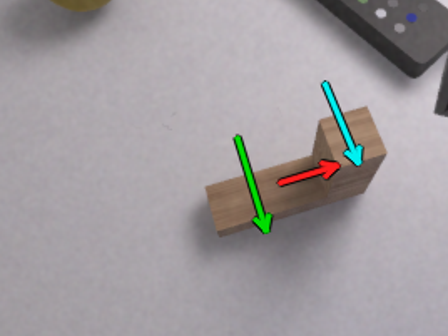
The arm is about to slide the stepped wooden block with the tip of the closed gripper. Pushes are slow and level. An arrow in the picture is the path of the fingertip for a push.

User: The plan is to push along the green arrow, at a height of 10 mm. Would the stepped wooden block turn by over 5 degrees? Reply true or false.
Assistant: true
